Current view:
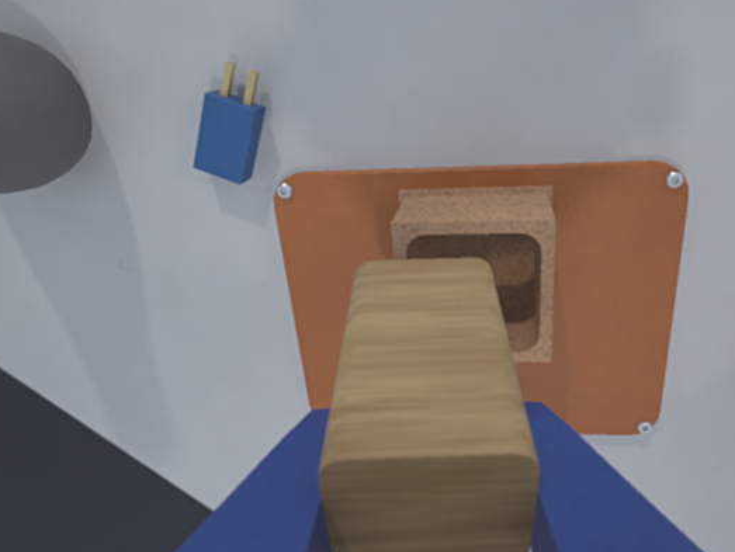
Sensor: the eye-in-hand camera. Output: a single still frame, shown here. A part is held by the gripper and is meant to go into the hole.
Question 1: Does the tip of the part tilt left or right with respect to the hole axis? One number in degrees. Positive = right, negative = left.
-8.6
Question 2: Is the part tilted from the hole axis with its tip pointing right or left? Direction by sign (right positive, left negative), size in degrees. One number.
-8.6
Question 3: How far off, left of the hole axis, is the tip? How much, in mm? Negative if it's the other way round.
13.3
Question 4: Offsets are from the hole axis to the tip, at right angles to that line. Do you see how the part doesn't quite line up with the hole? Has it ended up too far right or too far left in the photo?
It's ended up too far left.
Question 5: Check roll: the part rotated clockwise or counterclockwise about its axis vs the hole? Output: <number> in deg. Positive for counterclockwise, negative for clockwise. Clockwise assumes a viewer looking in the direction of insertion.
-2.6
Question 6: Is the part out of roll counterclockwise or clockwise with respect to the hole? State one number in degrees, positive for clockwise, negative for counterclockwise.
2.6
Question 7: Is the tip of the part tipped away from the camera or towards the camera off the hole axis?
Towards
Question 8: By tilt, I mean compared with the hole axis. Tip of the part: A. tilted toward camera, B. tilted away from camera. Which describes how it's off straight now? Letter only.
A
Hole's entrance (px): (473, 295)
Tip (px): (424, 315)
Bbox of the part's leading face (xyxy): [353, 257, 492, 367]
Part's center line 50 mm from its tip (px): (428, 463)
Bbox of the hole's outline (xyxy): [404, 232, 542, 352]
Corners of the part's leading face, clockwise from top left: (353, 261), (492, 257), (487, 363), (364, 367)
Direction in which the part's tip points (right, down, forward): [-0.03, -0.50, 0.86]
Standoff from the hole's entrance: 12.6 mm
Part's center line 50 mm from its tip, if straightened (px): (394, 439)
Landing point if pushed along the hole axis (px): (429, 295)
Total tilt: 10.6°
